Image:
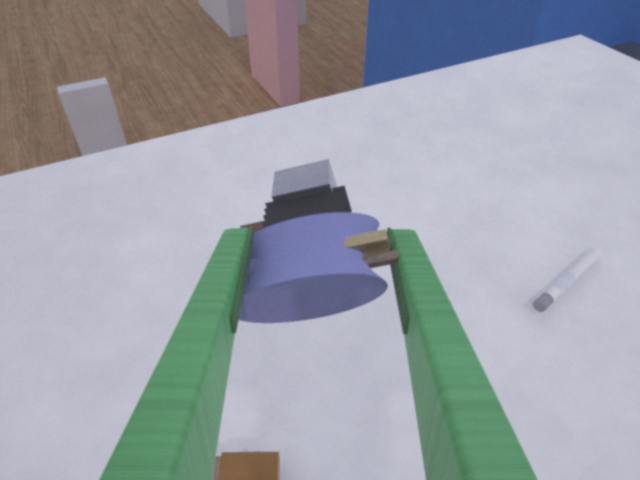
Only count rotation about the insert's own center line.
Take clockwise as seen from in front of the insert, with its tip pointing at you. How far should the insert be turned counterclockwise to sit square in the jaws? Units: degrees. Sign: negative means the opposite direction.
15.4

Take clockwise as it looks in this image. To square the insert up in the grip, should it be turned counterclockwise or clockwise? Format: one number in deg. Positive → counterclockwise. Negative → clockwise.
-15.4
